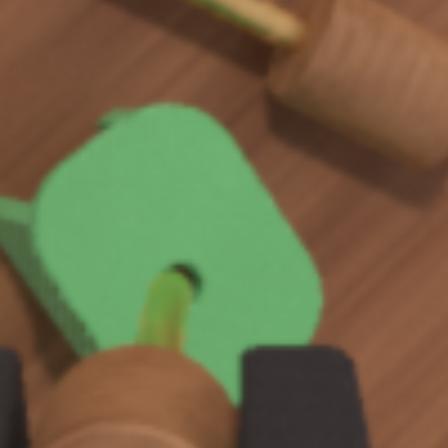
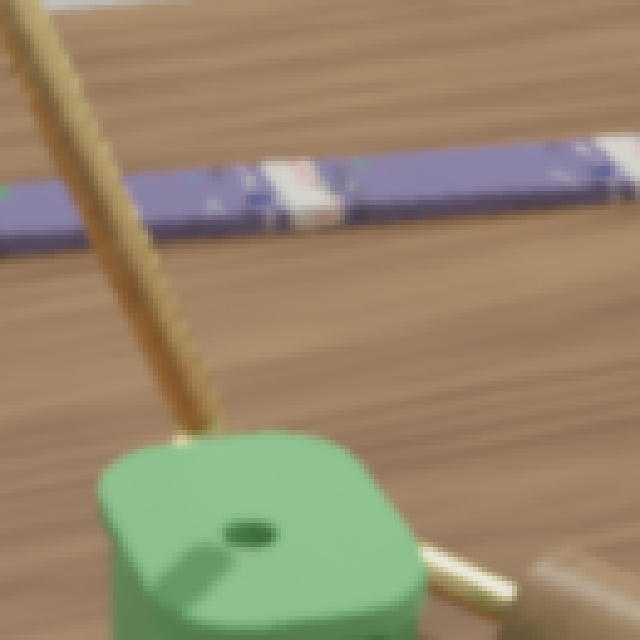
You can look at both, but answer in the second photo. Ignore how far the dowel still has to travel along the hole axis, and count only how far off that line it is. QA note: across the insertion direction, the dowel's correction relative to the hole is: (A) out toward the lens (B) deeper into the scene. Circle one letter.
A

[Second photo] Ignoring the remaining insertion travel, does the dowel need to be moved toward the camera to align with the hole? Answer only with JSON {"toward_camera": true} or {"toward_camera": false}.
{"toward_camera": true}

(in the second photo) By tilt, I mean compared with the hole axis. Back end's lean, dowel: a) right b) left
b

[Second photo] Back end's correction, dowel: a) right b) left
a

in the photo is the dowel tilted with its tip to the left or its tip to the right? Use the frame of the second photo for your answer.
right

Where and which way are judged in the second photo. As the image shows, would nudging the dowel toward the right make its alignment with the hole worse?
No

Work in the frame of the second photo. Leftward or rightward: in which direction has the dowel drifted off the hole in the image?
Leftward
